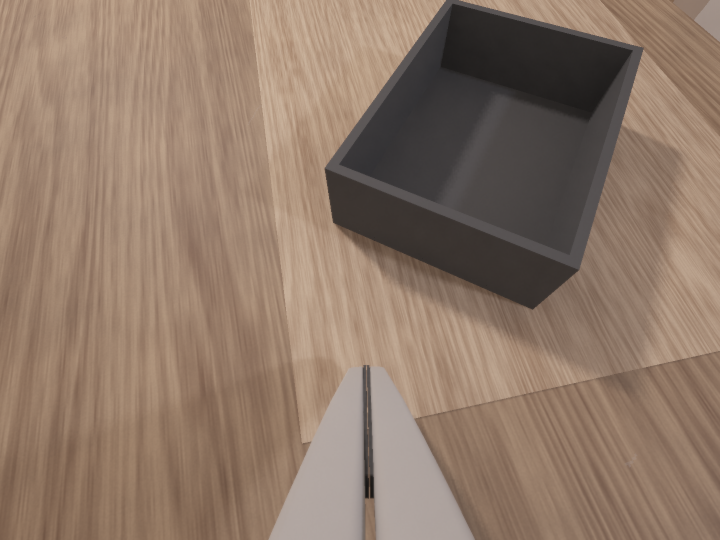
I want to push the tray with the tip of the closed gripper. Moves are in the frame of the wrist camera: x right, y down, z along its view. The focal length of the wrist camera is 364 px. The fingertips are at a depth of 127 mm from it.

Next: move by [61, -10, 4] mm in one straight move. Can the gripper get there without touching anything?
Yes
